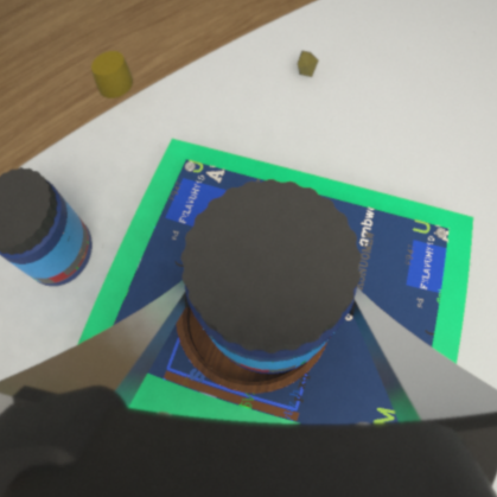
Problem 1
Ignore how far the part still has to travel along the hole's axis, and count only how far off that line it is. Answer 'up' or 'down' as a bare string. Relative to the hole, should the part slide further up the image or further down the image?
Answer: down
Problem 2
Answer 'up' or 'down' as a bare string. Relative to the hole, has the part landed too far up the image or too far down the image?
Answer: up
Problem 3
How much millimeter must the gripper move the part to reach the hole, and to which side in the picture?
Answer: 8 mm to the left
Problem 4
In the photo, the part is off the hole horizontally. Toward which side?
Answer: The right side
